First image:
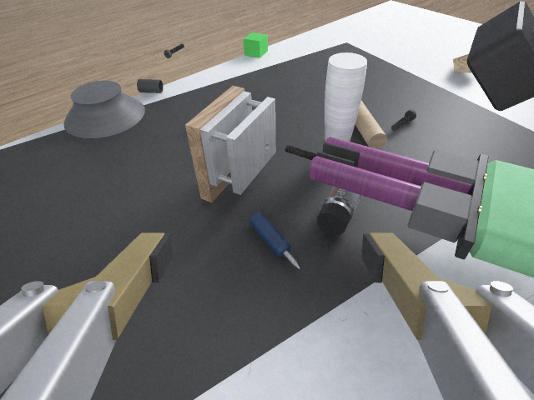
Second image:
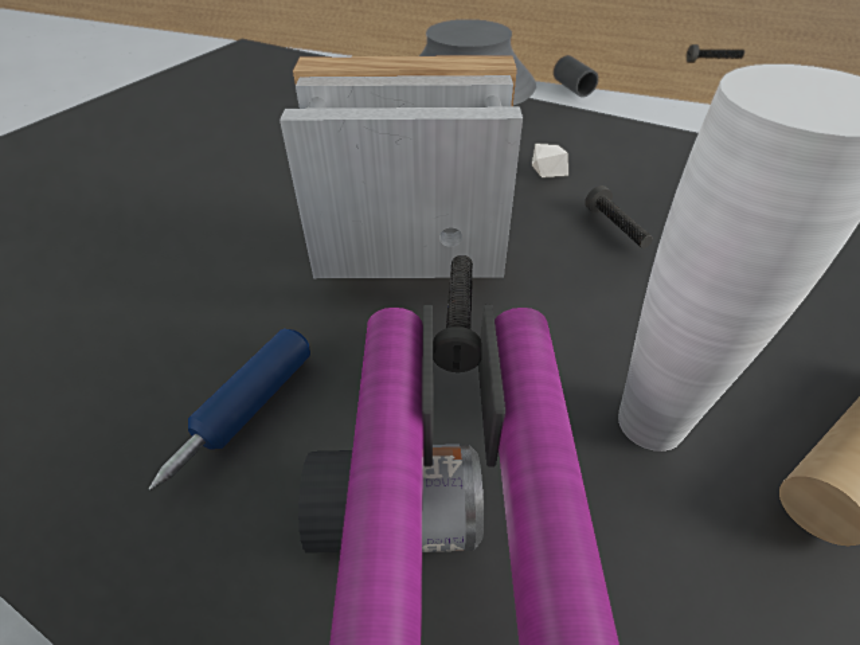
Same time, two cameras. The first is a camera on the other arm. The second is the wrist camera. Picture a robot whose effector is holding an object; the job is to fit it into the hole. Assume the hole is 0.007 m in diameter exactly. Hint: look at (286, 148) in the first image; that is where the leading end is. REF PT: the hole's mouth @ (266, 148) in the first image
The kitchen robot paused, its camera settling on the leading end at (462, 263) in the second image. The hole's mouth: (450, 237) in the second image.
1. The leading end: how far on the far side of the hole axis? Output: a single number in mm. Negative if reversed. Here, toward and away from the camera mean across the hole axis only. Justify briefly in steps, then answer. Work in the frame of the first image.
The first image: leading end at (286, 148), hole at (266, 148)
The second image: leading end at (462, 263), hole at (450, 237)
Let g be the gap along the axis, d the offset away from the first image's camera, and s the offset downward in the first image
s ≈ -4.5 mm
In the first image it looks 15.5 mm out along the axis: 0.92 g + 0.39 d = 15.5
In the second image it looks 2.7 mm across the axis (right is positive): 0.73 d - 0.68 s = 2.7
Solving: g = 17.1 mm, d = -0.5 mm
=> -0.5
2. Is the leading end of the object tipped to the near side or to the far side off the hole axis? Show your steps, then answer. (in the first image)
If it were straight, the object would be seen about 70° from end-on
It's seen about 65° from end-on
Its rear end leans 70 - 65 = 5° to the near side, so its leading end points to the far side
=> Far side
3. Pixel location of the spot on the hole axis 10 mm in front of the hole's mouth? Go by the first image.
(277, 151)
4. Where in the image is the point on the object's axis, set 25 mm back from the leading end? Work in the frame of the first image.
(314, 157)
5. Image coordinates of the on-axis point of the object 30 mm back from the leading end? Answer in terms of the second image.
(457, 340)
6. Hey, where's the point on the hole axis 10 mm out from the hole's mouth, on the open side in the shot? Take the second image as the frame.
(451, 258)
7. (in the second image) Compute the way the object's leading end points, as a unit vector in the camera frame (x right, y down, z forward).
[0.08, -0.68, 0.73]
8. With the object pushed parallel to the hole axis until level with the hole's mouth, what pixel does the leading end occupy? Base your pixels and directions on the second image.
(459, 226)
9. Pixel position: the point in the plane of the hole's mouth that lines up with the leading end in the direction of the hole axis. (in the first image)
(267, 142)
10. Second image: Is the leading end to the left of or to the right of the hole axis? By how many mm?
Right, 2.8 mm
